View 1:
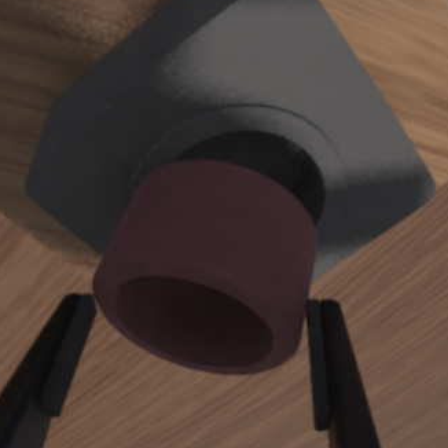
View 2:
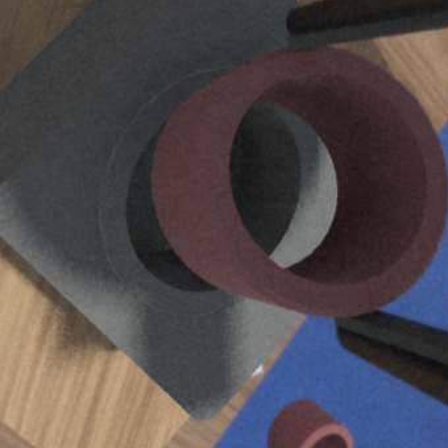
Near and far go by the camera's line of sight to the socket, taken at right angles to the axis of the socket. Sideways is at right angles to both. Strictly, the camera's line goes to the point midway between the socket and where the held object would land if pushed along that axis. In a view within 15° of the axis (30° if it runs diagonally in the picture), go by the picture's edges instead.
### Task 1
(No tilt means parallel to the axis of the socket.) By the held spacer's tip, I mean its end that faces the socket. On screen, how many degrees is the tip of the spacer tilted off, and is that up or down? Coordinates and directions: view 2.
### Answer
13°, down

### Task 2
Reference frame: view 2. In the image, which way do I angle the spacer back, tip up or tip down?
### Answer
Tip up

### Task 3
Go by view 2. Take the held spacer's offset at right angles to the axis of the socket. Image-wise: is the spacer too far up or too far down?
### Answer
Too far up

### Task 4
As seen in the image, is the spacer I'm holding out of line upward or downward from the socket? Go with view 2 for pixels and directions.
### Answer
upward

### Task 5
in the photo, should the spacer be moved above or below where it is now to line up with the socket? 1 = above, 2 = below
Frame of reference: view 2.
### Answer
2

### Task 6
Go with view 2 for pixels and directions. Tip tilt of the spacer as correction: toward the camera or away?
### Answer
As correction, the tip should be tilted 21° toward the camera.
